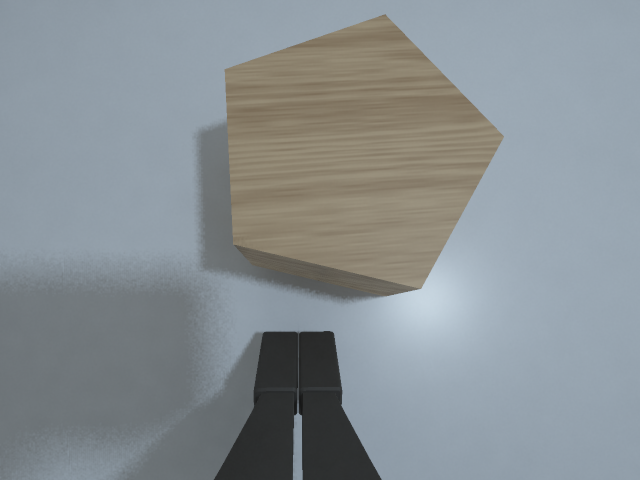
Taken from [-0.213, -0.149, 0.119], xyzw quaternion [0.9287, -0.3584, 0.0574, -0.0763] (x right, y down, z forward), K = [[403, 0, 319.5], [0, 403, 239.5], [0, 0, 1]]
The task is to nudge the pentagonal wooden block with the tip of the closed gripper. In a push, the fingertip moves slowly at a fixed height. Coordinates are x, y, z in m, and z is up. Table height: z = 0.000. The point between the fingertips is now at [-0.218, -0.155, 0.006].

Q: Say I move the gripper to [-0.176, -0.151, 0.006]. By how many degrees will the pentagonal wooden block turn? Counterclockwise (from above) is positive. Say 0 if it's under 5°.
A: 30

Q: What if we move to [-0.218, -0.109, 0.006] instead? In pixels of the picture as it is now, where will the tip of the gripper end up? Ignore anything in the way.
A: [190, 221]

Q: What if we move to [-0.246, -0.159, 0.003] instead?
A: [231, 427]

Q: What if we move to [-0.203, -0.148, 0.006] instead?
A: [321, 288]
